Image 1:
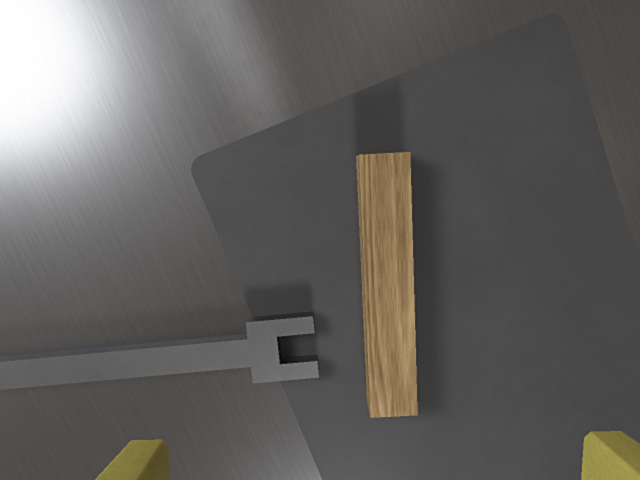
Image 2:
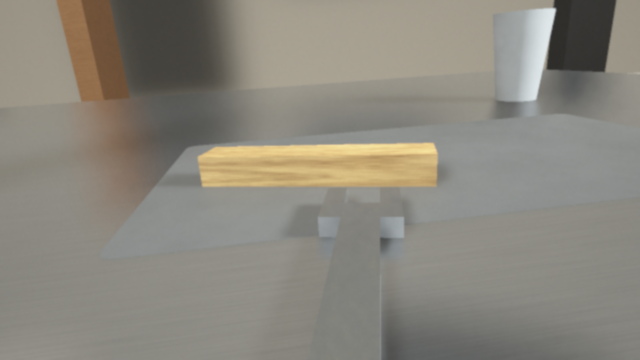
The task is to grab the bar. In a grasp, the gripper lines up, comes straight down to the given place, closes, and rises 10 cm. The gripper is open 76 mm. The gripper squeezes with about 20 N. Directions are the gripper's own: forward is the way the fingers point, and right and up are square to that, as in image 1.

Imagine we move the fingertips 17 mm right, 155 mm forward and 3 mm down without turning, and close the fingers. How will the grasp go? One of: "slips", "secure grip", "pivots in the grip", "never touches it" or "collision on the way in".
secure grip
